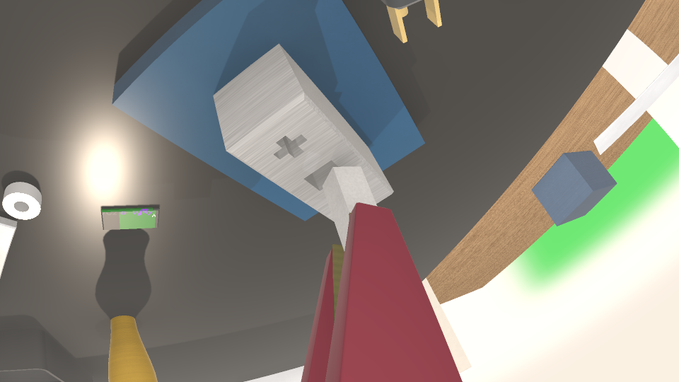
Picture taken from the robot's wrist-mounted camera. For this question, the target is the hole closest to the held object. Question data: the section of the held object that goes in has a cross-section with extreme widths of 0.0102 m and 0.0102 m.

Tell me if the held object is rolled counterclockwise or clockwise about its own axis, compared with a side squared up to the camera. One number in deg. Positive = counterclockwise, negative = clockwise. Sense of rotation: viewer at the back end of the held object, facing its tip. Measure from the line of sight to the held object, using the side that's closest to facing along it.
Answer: -33
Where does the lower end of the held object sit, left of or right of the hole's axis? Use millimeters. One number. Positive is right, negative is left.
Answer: 4.8
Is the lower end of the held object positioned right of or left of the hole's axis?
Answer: right
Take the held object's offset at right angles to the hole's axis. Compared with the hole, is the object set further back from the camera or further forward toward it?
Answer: Further forward
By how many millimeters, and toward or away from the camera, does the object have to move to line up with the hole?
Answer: 1.4 mm away from the camera.
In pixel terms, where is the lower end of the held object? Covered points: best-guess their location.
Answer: [341, 176]
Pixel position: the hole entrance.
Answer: [325, 176]
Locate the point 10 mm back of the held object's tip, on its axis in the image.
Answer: [350, 201]
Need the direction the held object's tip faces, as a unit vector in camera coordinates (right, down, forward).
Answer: [-0.29, -0.81, 0.51]
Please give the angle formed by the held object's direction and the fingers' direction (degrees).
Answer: 20°
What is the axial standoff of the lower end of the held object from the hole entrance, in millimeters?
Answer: 3.8 mm
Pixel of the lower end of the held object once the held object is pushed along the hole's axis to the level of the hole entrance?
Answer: [337, 168]
